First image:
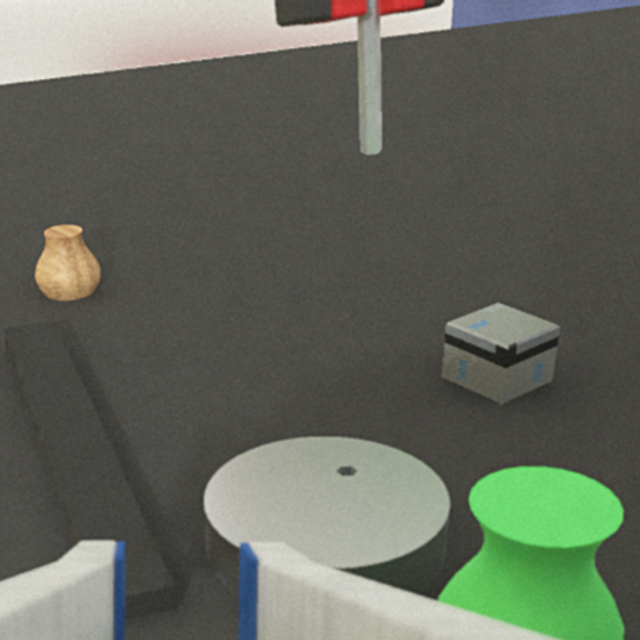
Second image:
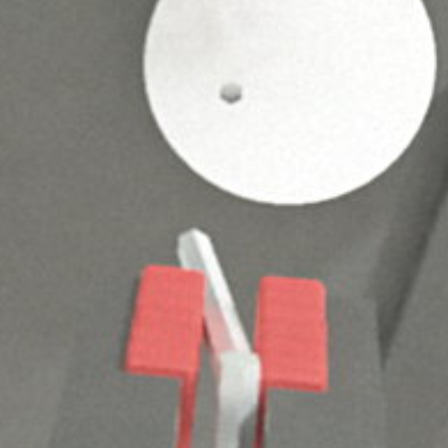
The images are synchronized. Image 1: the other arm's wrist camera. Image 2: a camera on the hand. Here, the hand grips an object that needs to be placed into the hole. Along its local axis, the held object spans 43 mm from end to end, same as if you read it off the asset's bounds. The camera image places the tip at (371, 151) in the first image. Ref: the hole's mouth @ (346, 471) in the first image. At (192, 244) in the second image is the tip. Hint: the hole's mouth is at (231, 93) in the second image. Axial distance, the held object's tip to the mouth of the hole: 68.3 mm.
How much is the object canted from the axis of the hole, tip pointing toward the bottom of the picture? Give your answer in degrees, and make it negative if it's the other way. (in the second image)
4
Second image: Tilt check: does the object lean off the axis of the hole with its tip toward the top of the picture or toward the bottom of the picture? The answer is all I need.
down
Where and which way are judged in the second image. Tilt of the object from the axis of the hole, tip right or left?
left
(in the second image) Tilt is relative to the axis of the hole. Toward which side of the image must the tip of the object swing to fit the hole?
Right
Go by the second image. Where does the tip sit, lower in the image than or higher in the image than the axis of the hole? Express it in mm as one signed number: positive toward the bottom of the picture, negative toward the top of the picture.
2.1
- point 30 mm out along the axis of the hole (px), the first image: (350, 346)
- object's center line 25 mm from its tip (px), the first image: (368, 14)
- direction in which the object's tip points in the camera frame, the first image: [0.12, 0.75, 0.65]
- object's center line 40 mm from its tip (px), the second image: (236, 374)
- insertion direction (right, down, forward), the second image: [0.05, -0.17, 0.98]
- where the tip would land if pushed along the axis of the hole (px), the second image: (202, 104)
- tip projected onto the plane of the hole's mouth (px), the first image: (359, 459)
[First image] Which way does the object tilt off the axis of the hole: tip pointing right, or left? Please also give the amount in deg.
right, 3°
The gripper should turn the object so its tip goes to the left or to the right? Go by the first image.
So the tip goes to the left.
